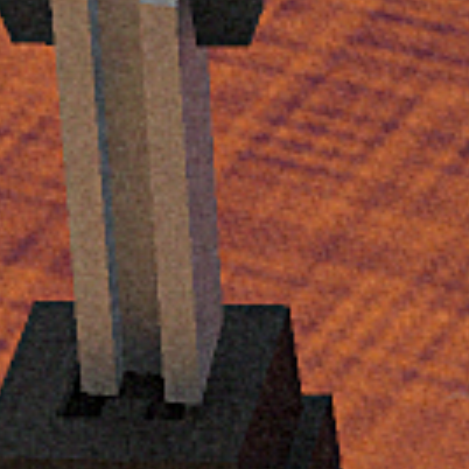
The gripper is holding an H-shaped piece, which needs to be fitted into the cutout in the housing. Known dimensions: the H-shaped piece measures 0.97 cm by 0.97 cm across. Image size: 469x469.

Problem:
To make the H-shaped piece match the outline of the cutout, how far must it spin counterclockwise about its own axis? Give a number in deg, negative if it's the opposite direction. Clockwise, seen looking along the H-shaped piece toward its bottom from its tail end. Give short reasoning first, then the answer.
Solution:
Across its bottom, its midline runs from (94, 349) to (211, 362)
Matched to the cutout, that would run from (94, 349) to (211, 362)
So it's rolled about 0°
Answer: 0
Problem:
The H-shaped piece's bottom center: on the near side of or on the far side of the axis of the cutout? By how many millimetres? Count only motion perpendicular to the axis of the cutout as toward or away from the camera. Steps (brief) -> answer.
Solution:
Bottom at (152, 355), cutout at (133, 379)
Gap along the axis ≈ 2.5 mm
Pushed straight in, it lands at (156, 380)
Its miss has a component of 4.6 px to the near side
Scale that way ≈ 7.03 px/mm
Offset = 4.6 / 7.03 = 0.7 mm
Answer: Near side, 0.7 mm
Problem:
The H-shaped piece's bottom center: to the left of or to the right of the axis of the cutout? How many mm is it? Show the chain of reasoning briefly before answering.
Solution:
Bottom at (152, 355), cutout at (133, 379)
Gap along the axis ≈ 2.5 mm
Pushed straight in, it lands at (156, 380)
Its miss has a component of 22.6 px right
Scale that way ≈ 12.29 px/mm
Offset = 22.6 / 12.29 = 1.8 mm
Answer: Right, 1.8 mm
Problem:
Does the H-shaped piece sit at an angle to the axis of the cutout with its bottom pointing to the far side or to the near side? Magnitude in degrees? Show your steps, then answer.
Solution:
If it were straight, the H-shaped piece would be seen about 55° from end-on
It's seen about 44° from end-on
Its tail end leans 55 - 44 = 11° to the near side, so its bottom points to the far side
Answer: Far side, 11°
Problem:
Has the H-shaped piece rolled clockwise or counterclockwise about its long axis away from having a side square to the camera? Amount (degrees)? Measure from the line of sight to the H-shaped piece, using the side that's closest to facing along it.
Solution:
Clockwise, 14°
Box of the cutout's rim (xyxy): [61, 343, 205, 417]
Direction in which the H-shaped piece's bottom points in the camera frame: [-0.05, 0.70, 0.71]
